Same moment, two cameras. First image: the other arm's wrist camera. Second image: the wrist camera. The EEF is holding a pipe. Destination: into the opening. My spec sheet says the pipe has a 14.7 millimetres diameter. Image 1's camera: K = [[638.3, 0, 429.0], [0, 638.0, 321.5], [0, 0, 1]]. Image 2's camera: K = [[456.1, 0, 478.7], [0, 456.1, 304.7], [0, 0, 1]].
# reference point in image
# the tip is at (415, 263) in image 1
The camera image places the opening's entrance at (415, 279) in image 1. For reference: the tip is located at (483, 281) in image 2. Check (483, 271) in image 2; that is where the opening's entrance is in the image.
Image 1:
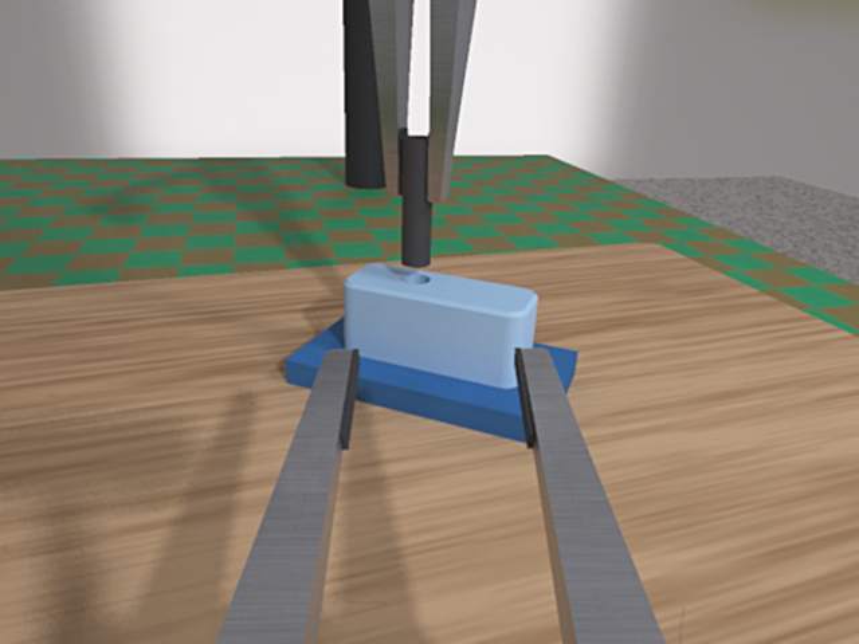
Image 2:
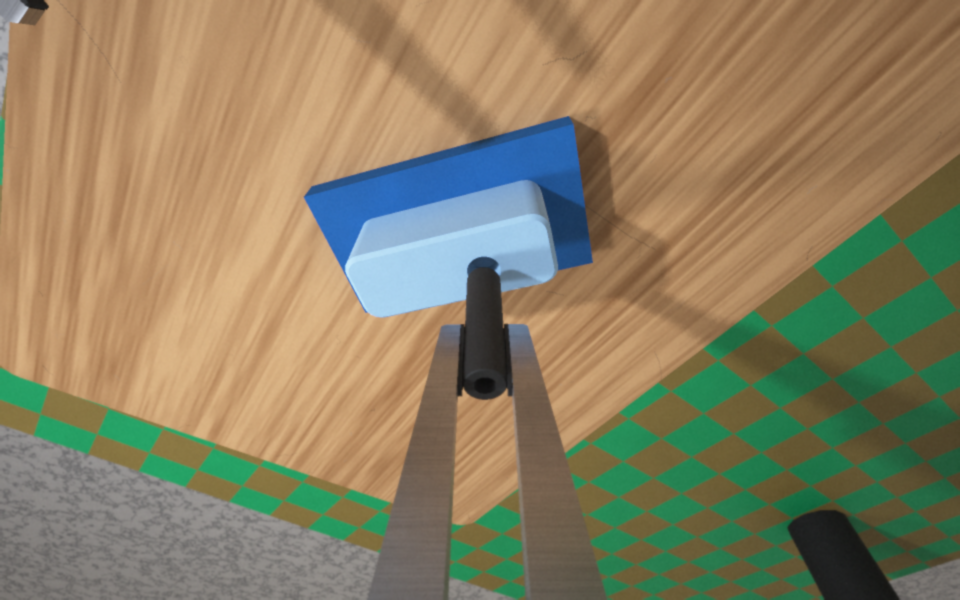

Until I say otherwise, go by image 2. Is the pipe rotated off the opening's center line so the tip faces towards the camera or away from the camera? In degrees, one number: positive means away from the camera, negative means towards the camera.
0

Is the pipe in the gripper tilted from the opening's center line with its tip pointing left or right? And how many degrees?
0 deg

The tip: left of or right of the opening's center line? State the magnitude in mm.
0.1 mm left
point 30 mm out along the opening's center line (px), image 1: (417, 220)
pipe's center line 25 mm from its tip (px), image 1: (417, 213)
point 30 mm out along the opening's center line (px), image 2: (484, 312)
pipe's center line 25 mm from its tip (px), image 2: (484, 317)
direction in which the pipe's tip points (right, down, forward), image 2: [0.00, -0.60, 0.80]
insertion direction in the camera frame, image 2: [0.00, -0.60, 0.80]
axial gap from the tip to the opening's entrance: 8.5 mm
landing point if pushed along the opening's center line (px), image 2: (483, 270)
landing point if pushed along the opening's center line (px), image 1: (415, 279)

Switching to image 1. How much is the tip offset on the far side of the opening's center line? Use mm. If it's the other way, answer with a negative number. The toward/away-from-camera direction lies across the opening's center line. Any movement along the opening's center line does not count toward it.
-0.2
